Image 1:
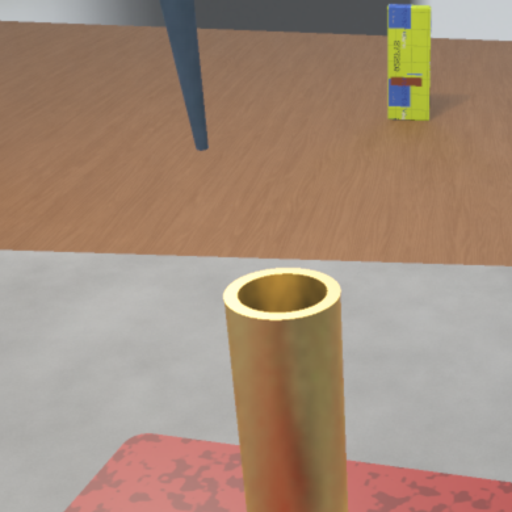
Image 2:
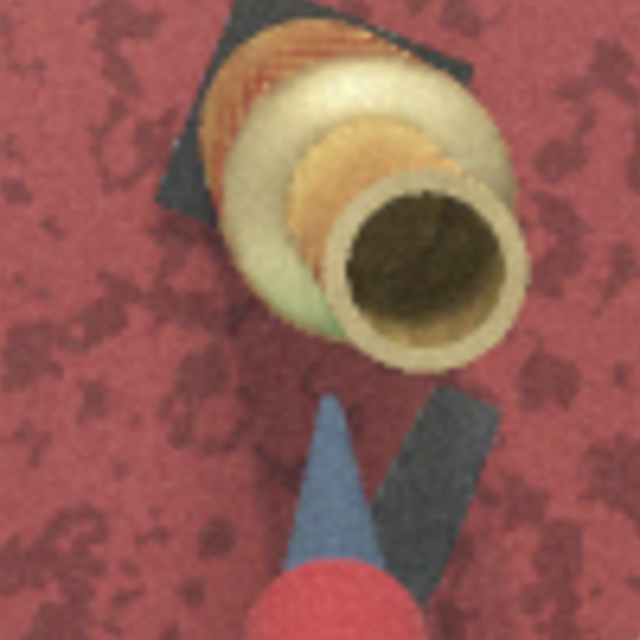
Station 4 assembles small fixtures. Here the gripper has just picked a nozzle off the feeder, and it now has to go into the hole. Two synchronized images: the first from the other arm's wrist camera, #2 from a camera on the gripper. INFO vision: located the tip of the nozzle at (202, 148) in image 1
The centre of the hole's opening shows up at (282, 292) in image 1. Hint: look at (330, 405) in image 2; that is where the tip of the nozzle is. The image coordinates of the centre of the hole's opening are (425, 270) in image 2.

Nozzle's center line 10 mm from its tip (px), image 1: (189, 73)
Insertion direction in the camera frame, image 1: [-0.04, 0.88, 0.47]
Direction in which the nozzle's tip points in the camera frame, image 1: [-0.02, 0.82, 0.57]
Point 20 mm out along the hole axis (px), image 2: (451, 302)
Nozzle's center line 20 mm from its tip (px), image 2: (332, 482)
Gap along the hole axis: 26.2 mm
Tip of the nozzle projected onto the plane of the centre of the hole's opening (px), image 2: (309, 352)
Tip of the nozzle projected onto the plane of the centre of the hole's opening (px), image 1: (221, 322)
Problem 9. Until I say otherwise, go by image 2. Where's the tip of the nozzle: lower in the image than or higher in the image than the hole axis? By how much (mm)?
7.3 mm lower
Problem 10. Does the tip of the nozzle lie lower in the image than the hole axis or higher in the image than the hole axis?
Lower
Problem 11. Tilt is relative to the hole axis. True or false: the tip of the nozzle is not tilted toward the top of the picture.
False
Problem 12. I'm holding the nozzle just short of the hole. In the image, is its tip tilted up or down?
Up
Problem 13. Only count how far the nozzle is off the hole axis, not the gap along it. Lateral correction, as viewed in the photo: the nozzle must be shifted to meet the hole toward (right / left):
Right
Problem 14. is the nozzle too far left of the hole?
yes
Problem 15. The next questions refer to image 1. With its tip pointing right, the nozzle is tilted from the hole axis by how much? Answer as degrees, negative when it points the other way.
3
